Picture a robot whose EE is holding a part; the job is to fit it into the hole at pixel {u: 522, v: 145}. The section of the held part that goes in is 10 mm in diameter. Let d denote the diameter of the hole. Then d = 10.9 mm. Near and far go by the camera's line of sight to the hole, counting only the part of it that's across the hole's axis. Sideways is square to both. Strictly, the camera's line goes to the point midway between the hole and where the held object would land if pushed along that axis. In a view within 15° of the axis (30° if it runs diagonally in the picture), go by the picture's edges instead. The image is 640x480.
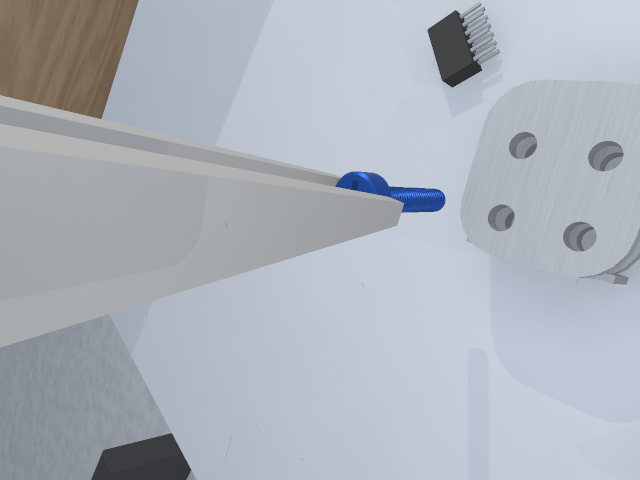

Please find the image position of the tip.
(435, 200)

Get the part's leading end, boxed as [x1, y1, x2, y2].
[425, 189, 445, 211]

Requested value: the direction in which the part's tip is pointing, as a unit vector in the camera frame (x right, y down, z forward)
[0.67, -0.06, 0.74]

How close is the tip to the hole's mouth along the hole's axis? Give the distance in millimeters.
8.2 mm

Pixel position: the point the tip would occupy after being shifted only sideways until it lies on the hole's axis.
(515, 140)

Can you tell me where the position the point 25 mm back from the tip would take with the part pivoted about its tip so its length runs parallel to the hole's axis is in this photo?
(404, 191)

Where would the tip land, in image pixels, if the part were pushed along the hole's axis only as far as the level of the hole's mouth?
(444, 202)

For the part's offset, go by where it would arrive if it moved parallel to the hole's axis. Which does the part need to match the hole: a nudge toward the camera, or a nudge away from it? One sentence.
It needs a nudge toward the camera.

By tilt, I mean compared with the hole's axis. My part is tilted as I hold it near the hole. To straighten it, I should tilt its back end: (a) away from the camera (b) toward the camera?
a

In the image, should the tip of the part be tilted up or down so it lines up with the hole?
down

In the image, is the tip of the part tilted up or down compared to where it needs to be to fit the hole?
up

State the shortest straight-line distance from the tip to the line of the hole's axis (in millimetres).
39.2 mm
